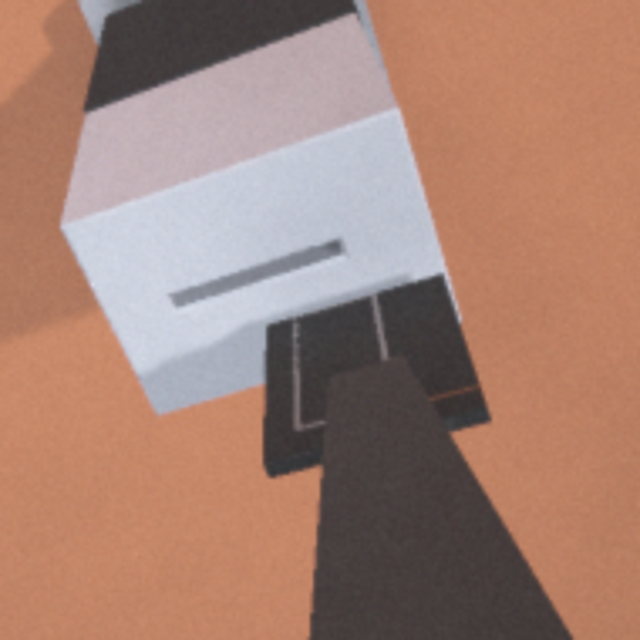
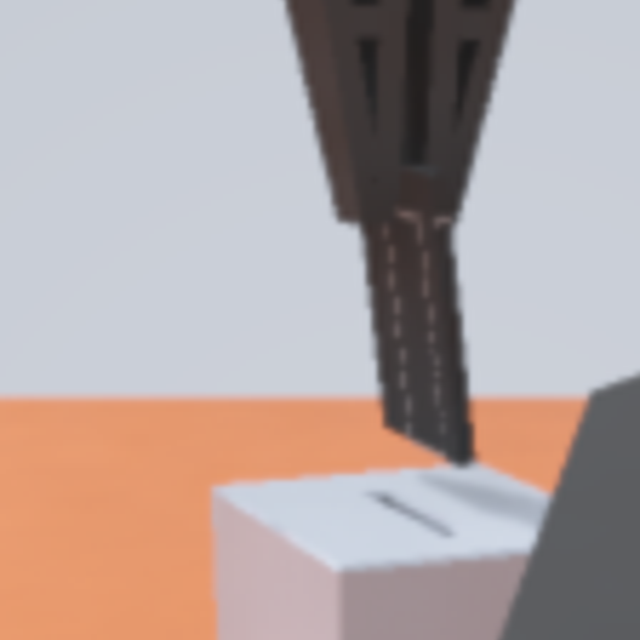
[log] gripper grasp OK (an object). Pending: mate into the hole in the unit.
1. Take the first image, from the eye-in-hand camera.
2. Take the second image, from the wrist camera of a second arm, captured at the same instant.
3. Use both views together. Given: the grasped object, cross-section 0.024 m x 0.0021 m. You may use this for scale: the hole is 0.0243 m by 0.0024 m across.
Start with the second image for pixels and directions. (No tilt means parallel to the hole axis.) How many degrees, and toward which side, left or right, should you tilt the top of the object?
5 degrees, right
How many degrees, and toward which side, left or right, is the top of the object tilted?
5 degrees, left
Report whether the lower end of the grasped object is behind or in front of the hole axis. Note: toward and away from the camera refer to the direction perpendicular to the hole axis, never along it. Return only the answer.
Behind
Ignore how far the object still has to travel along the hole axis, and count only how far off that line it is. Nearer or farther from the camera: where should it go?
nearer
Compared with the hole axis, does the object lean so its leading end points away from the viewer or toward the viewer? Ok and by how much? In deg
Away, 4°
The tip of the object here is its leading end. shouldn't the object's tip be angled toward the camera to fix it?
yes
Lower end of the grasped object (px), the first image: (354, 305)
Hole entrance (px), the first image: (255, 277)
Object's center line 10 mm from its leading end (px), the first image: (360, 342)
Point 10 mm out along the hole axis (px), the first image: (259, 317)
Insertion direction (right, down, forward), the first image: [0.02, -0.53, 0.85]
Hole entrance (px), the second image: (417, 511)
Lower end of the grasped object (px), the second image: (428, 446)
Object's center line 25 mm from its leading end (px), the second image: (404, 227)
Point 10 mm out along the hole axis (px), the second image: (415, 421)
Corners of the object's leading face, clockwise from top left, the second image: (383, 428), (400, 425), (477, 465), (459, 469)
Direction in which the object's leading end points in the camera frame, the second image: [0.11, 0.93, 0.34]
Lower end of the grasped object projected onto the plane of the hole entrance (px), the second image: (428, 488)
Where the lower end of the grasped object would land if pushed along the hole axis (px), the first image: (349, 286)
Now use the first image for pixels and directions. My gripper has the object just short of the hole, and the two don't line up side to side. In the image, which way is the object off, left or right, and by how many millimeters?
Right, 12 mm
